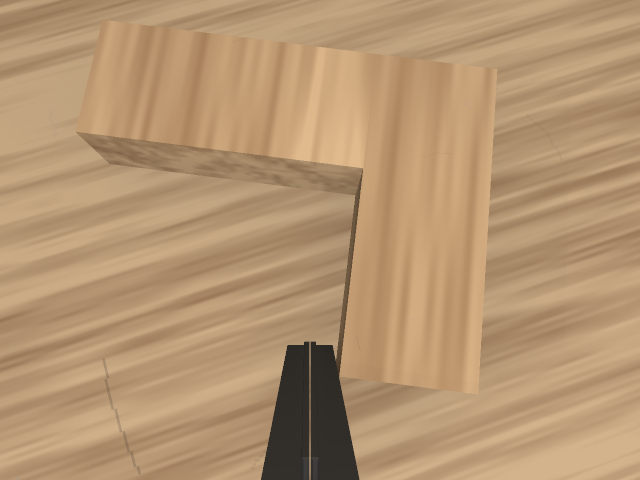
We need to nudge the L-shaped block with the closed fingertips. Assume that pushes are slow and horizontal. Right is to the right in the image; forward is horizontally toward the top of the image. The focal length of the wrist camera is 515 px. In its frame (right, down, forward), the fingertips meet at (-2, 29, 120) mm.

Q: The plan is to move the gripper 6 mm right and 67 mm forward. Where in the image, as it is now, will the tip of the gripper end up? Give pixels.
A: (333, 97)

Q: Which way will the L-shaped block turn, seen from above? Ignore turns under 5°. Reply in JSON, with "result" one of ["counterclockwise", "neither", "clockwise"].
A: {"result": "neither"}
